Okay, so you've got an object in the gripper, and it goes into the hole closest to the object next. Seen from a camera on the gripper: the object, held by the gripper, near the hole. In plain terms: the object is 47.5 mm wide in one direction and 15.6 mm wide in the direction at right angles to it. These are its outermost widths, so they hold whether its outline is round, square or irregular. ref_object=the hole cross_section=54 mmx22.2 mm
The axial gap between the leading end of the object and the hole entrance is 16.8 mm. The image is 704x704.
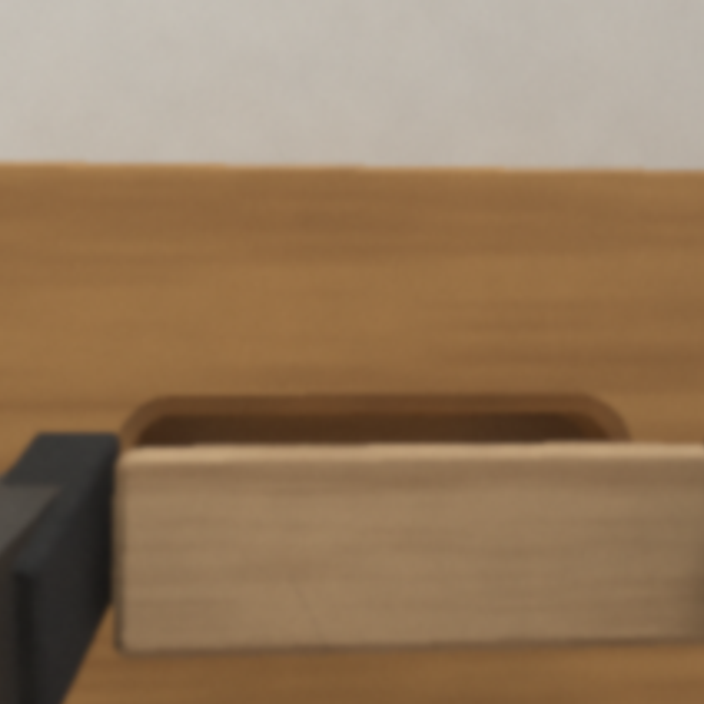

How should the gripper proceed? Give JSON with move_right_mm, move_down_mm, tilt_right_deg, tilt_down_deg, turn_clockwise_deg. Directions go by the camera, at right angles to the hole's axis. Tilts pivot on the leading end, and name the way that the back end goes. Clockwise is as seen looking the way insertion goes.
{"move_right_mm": 1.7, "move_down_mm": -0.4, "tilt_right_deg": 0, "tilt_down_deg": 0, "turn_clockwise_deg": 0}
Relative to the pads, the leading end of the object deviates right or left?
Left
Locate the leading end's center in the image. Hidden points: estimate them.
(376, 524)
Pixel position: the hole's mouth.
(377, 514)
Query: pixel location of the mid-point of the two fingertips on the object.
(414, 507)
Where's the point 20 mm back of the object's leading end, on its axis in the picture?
(396, 534)
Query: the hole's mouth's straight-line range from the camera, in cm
19.9 cm
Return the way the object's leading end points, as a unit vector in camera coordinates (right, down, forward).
[-0.13, 0.17, 0.98]
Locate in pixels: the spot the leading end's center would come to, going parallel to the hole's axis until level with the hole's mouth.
(361, 517)
